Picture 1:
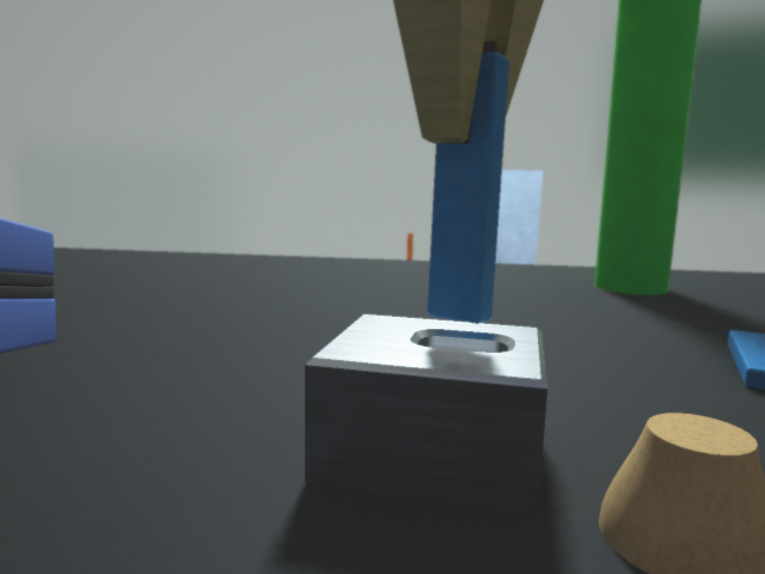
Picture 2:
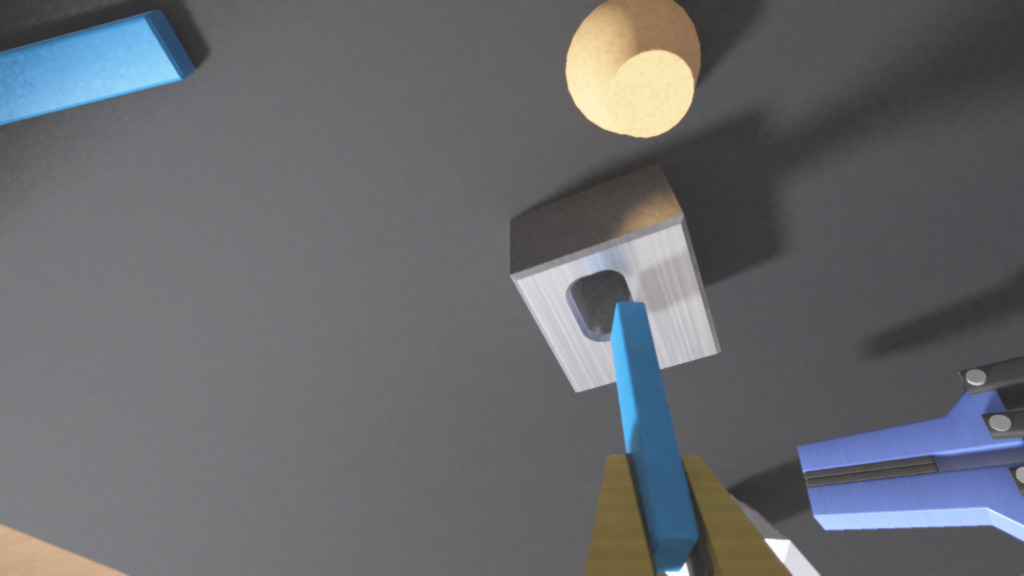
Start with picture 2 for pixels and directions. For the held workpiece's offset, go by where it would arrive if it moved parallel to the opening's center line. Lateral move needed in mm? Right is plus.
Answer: -5 mm
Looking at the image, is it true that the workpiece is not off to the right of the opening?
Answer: No
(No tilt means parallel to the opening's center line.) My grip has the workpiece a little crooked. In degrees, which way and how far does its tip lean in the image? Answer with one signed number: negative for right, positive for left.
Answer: -2°
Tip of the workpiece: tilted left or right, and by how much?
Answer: Right by 2°
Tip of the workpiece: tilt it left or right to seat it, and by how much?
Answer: Left by 2°
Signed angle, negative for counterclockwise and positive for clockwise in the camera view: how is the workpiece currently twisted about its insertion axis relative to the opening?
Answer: 24°
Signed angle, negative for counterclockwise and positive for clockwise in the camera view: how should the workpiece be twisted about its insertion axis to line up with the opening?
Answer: -24°
